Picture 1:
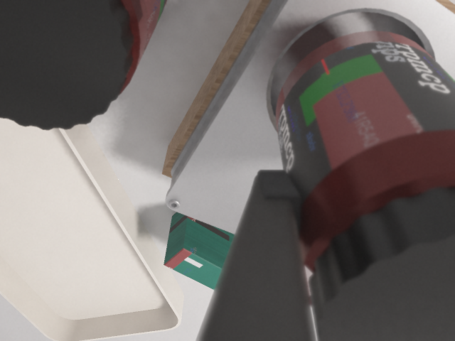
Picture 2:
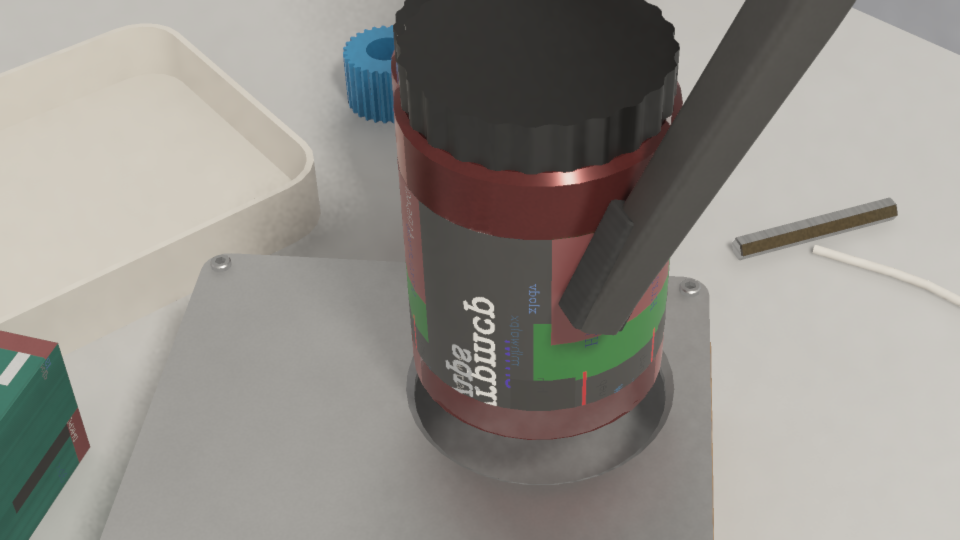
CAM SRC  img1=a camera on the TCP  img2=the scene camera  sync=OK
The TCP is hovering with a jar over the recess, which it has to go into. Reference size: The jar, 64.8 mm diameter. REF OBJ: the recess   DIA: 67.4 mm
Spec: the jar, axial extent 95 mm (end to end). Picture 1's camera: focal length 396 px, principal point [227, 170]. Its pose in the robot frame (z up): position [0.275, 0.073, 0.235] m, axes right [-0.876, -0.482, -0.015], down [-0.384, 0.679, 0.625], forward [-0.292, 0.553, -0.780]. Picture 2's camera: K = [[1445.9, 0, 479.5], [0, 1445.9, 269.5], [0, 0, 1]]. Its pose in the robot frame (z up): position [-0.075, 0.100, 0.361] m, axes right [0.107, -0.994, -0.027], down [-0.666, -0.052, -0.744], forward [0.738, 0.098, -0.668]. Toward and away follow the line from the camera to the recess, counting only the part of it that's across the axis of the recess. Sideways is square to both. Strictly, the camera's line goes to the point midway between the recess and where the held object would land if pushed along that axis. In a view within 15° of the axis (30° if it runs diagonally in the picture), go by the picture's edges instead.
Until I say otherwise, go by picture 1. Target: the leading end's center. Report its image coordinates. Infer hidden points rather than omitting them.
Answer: [354, 108]

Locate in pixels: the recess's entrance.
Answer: [349, 93]

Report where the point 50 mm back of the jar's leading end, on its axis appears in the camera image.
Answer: [392, 188]

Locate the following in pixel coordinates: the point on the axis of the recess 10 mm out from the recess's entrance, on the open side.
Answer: [354, 105]

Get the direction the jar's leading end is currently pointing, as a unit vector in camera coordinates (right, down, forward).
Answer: [0.01, -0.63, 0.78]

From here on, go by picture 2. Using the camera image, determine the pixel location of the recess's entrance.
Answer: [539, 381]

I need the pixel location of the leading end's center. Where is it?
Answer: [537, 351]

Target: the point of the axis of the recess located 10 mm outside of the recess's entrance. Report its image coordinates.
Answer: [539, 354]

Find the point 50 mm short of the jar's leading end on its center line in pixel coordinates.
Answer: [537, 203]

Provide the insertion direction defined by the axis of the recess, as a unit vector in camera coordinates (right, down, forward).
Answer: [0.03, 0.74, 0.67]

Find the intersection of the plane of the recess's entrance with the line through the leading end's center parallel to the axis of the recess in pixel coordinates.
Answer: [537, 381]

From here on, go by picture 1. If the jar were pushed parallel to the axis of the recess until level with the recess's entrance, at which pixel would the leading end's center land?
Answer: [348, 94]

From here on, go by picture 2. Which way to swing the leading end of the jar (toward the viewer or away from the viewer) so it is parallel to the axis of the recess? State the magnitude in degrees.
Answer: 0 deg

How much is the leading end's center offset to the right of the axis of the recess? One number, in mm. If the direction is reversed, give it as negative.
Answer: -1
